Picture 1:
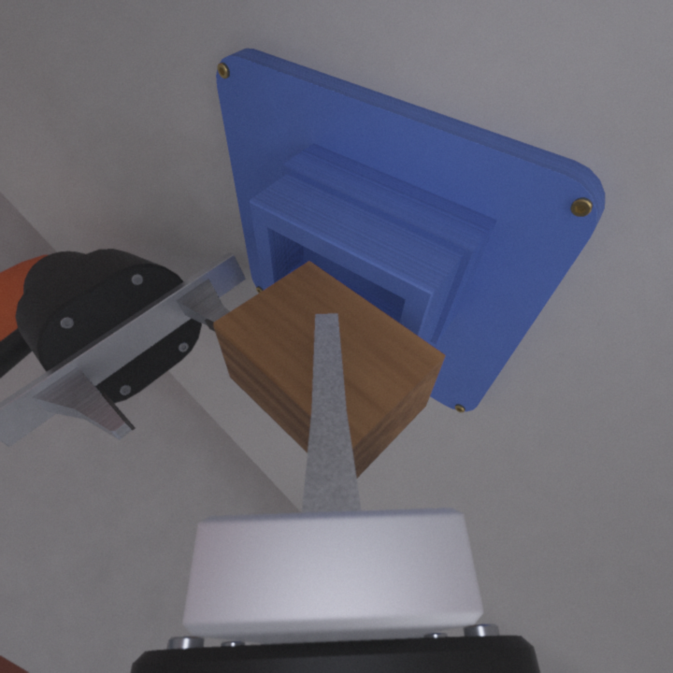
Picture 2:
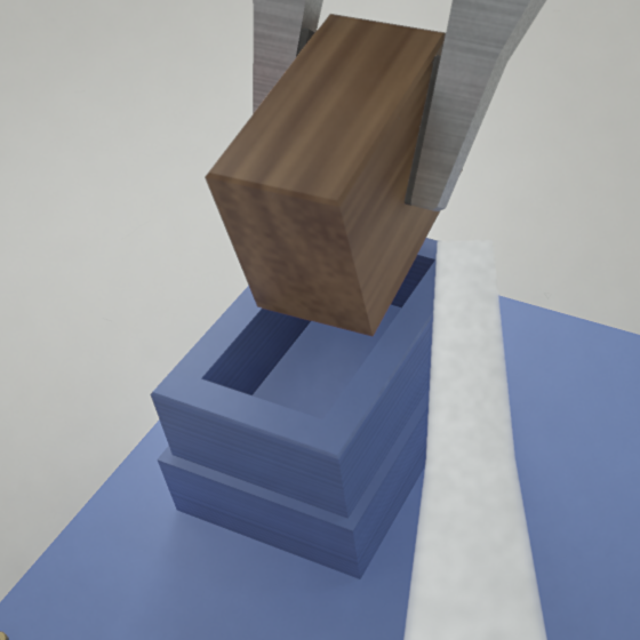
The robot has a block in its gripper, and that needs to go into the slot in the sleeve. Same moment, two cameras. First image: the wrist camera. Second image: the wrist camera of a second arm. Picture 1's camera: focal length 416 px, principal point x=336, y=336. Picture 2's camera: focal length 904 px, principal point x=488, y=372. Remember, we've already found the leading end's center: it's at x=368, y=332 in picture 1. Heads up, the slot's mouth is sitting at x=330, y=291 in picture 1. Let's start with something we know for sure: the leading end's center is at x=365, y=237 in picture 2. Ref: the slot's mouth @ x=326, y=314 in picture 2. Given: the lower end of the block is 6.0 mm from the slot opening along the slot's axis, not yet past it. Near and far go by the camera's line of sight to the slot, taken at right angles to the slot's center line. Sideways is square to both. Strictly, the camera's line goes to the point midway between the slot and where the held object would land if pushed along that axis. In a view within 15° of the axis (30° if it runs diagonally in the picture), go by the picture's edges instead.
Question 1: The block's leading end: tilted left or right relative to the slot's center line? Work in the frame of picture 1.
Right
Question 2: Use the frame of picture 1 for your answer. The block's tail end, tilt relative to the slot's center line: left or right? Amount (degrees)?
Left, 9°
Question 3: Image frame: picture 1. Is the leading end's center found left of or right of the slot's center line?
Right
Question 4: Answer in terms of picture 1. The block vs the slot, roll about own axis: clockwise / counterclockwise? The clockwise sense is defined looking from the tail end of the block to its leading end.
Counterclockwise
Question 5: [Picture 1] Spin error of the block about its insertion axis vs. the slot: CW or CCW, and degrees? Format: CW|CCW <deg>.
CCW 2
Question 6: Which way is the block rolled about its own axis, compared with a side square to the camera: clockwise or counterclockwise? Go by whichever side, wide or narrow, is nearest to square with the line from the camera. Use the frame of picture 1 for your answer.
Counterclockwise
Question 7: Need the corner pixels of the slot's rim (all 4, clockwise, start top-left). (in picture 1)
x=267, y=227, x=405, y=299, x=391, y=352, x=274, y=285
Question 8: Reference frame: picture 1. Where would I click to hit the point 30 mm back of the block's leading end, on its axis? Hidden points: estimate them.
x=287, y=399
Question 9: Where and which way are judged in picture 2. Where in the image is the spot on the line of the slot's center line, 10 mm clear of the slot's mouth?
x=320, y=274
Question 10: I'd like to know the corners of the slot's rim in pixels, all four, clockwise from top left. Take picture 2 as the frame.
x=329, y=230, x=435, y=259, x=323, y=419, x=200, y=378
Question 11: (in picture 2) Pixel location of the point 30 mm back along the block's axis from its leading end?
x=336, y=113
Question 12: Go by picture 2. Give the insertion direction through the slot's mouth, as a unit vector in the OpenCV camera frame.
[-0.02, 0.69, 0.72]
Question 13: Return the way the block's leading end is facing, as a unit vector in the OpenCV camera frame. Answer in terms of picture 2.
[0.05, 0.58, 0.81]
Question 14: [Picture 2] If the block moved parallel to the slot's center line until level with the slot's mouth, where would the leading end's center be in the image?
x=368, y=261
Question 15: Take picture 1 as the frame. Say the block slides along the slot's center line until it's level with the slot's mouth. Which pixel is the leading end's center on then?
x=380, y=318
